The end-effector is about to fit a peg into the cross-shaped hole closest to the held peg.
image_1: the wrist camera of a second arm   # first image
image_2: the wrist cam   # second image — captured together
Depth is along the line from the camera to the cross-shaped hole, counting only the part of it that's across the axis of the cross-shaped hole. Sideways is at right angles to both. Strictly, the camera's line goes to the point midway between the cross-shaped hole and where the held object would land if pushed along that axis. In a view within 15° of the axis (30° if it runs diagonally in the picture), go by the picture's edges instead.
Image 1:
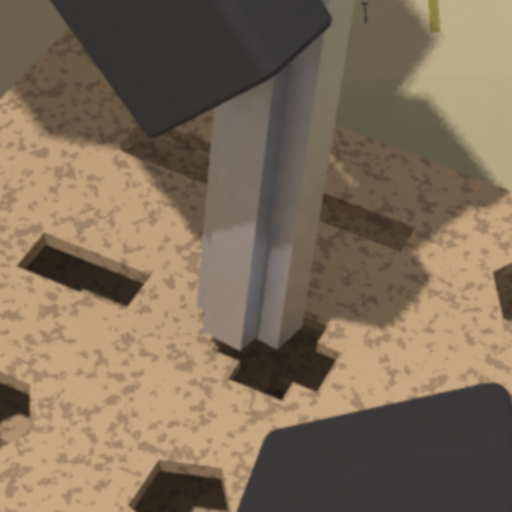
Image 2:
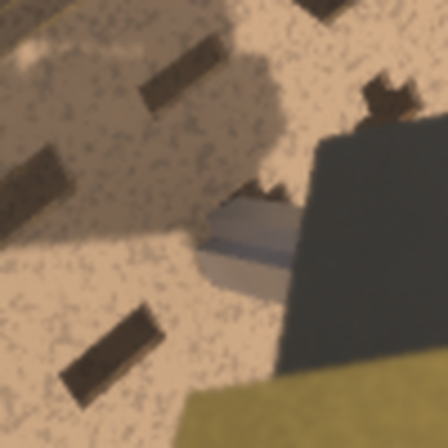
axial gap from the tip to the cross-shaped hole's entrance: 0.9 mm
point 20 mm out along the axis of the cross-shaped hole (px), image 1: (289, 229)
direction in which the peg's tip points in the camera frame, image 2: [-0.61, 0.02, 0.79]
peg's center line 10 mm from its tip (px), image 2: (277, 253)

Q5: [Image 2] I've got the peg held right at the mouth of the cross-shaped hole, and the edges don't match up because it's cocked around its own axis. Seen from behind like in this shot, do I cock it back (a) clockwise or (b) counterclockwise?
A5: b

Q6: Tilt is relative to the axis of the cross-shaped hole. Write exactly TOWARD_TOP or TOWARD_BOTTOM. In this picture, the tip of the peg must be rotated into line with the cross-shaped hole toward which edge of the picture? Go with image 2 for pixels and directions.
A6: TOWARD_TOP

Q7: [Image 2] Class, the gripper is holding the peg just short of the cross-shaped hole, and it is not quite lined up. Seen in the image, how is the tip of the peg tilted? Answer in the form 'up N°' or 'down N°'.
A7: down 5°
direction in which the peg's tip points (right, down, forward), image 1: [-0.16, 0.67, 0.73]
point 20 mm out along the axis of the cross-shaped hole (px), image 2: (360, 263)

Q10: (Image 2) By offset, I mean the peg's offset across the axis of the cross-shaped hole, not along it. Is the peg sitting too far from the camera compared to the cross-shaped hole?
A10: No
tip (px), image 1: (248, 321)
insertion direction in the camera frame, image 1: [-0.11, 0.57, 0.82]
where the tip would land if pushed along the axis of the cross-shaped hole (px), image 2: (230, 243)
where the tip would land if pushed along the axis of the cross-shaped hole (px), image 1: (248, 326)
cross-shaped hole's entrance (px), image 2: (260, 230)

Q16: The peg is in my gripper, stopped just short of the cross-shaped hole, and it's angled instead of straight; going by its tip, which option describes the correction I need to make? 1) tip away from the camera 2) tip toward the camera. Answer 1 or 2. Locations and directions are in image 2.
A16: 2

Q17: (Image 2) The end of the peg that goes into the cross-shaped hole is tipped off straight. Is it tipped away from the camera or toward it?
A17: away
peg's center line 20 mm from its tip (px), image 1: (265, 184)
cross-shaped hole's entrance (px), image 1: (279, 349)
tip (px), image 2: (234, 245)
